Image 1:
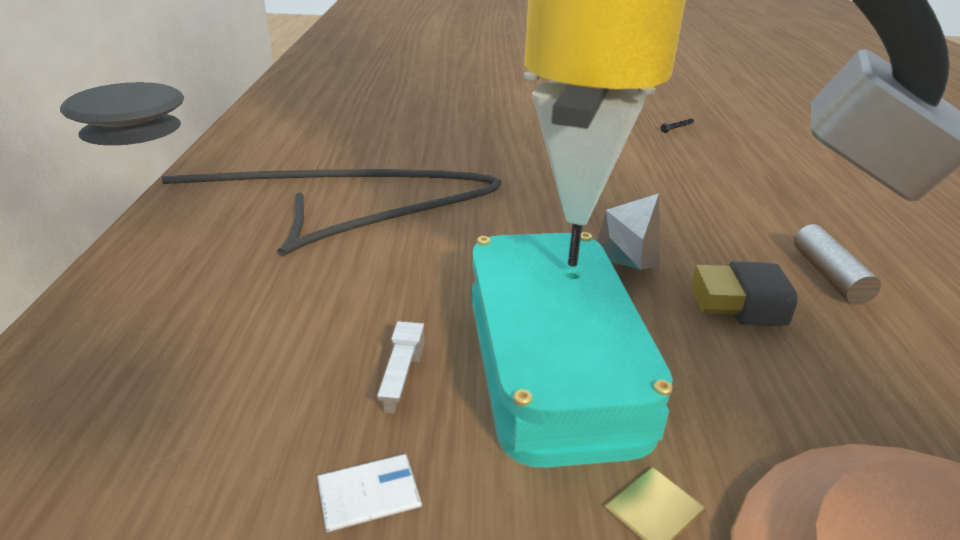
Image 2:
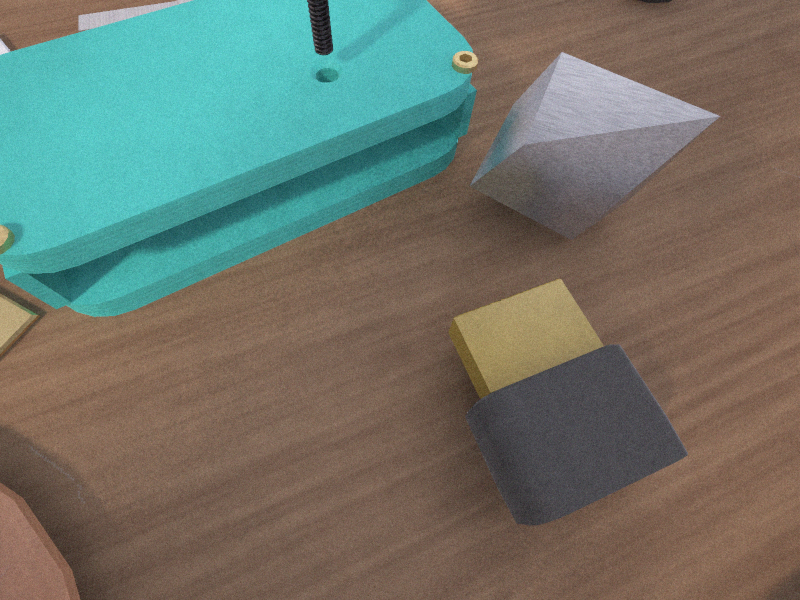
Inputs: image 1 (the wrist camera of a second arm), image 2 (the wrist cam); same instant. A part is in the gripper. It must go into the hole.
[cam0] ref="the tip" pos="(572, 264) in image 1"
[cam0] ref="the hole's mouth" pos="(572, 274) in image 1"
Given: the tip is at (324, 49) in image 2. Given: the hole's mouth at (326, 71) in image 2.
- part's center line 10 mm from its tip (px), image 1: (575, 242)
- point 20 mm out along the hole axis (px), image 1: (578, 230)
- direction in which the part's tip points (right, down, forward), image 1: [-0.03, 0.84, 0.53]
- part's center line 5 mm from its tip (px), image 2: (320, 25)
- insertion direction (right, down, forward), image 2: [-0.03, 0.44, 0.90]
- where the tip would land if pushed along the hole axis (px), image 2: (326, 69)
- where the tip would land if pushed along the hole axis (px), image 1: (571, 273)

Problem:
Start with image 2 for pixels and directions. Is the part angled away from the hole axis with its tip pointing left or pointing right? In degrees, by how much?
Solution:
0°
